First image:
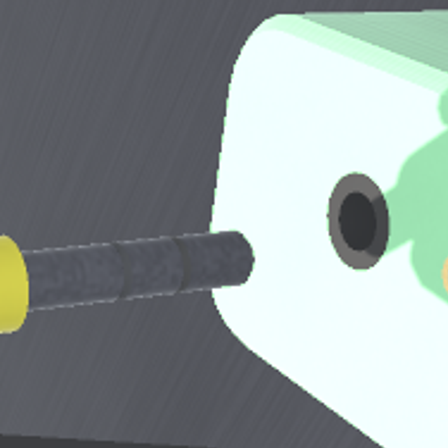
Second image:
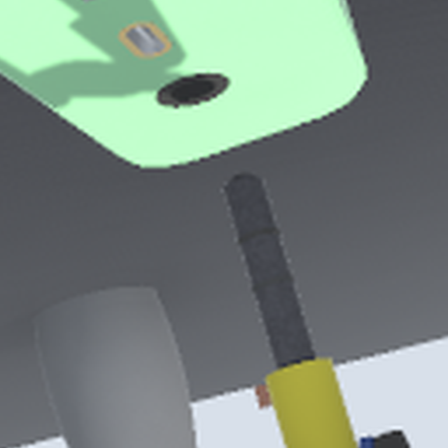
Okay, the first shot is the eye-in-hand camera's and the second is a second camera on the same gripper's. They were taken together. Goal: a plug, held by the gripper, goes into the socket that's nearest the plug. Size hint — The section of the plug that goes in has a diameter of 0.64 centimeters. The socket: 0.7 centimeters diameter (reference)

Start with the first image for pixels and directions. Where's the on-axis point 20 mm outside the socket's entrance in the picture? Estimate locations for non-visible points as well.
(210, 233)
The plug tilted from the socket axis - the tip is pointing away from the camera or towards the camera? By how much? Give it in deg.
1° away
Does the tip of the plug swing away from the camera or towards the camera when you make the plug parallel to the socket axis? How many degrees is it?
1° towards
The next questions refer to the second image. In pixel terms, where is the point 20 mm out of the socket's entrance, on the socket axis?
(229, 216)
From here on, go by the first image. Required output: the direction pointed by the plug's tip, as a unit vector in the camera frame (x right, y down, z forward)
[0.91, -0.09, 0.39]
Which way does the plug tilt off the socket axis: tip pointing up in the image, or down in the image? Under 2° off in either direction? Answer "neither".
neither
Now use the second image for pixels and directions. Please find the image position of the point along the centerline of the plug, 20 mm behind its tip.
(279, 305)
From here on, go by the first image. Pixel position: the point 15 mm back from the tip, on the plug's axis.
(129, 269)
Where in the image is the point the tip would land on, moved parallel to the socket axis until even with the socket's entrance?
(352, 247)
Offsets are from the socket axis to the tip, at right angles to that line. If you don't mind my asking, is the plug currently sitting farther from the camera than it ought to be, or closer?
farther
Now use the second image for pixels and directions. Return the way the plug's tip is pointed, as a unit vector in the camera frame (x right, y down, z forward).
[-0.29, -0.95, 0.07]
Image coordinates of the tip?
(241, 178)
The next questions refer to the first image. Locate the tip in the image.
(243, 257)
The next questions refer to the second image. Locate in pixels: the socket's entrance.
(193, 90)
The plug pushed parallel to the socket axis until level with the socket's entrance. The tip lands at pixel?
(213, 83)
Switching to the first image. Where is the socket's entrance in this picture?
(357, 221)
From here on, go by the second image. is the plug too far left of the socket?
no
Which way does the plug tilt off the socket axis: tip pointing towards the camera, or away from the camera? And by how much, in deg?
2° away
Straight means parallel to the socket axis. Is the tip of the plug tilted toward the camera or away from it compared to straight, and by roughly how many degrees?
Away from the camera, 2°
